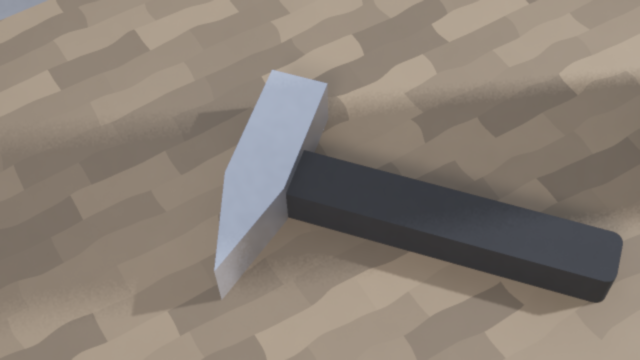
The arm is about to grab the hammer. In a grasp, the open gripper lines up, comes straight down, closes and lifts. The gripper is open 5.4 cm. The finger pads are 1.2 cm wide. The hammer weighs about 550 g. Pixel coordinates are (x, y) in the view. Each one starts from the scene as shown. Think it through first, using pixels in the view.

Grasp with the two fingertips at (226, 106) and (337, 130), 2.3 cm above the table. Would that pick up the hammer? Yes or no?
Way in: clear.
The fingers overlap it by 0.5 cm from their tips.
Width at the pads: 2.7 cm
Once gripped, the pads press on it head-on.
Weight: about 550 g
Center of mass: (284, 170), 2.2 cm horizontally from the middle of where it's gripped
The pads can hold that.
Answer: Yes

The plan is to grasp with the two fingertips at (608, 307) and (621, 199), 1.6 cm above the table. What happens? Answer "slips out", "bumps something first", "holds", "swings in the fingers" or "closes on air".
Way in: clear.
The fingers overlap it by 0.5 cm from their tips.
Width at the pads: 2.4 cm
Once gripped, the pads press on it head-on.
Weight: about 550 g
Center of mass: (284, 170), 15.0 cm horizontally from the middle of where it's gripped
That's more twist than the pads can resist.
Answer: swings in the fingers

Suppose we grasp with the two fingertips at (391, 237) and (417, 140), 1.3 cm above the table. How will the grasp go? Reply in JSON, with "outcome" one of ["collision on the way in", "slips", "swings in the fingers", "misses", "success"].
Way in: clear.
The fingers overlap it by 0.8 cm from their tips.
Width at the pads: 2.5 cm
Once gripped, the pads press on it about 5° from head-on.
Weight: about 550 g
Center of mass: (284, 170), 5.6 cm horizontally from the middle of where it's gripped
That's more twist than the pads can resist.
Answer: {"outcome": "swings in the fingers"}
